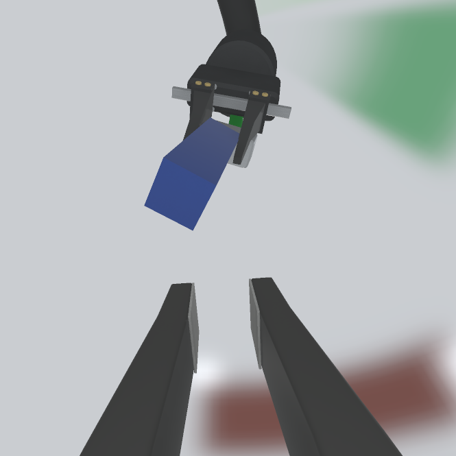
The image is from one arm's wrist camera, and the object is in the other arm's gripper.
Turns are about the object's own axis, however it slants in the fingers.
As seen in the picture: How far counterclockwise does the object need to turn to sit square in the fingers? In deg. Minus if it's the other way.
+18
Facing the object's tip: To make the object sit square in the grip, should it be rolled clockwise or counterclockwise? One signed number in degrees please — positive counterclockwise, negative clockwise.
+18
